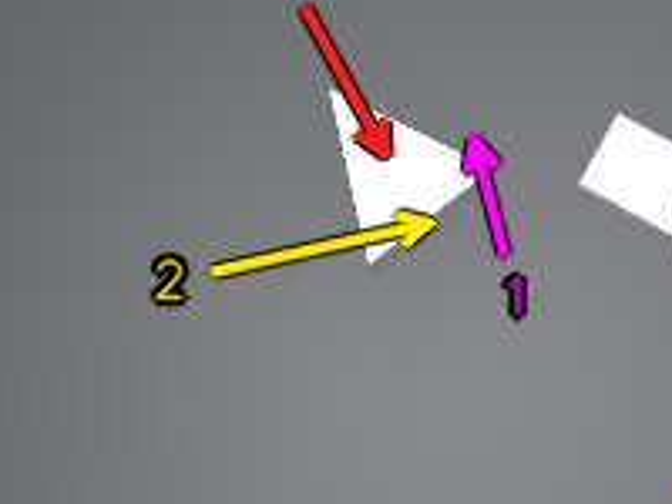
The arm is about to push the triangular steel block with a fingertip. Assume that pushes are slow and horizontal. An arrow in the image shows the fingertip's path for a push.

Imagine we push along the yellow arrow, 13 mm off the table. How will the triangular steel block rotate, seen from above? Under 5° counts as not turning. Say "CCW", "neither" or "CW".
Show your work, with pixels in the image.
The push goes from (215, 271) to (429, 223).
In the image, it goes mostly right.
The center of mass is at (398, 182).
The push's line passes below the center of mass.
Pushing right, below the center of mass, turns it counterclockwise.
Answer: CCW
